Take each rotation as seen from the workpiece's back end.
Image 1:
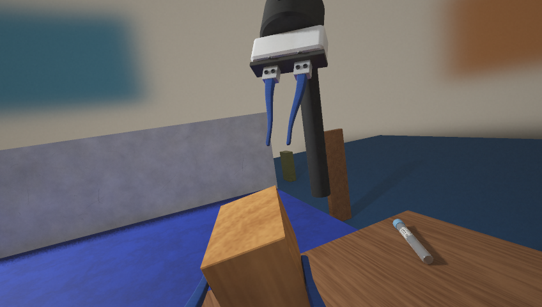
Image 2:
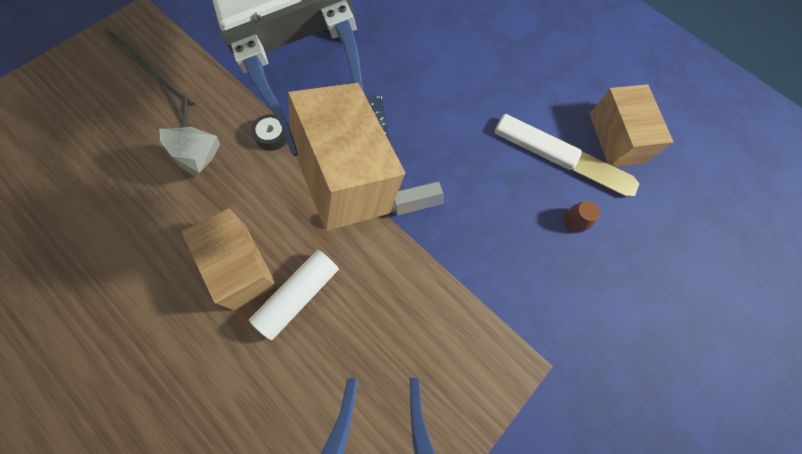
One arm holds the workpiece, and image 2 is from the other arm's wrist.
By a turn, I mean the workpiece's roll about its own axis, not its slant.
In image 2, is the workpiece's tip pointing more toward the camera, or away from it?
toward
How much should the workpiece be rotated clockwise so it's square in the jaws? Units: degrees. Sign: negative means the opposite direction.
21
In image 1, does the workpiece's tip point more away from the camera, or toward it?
away
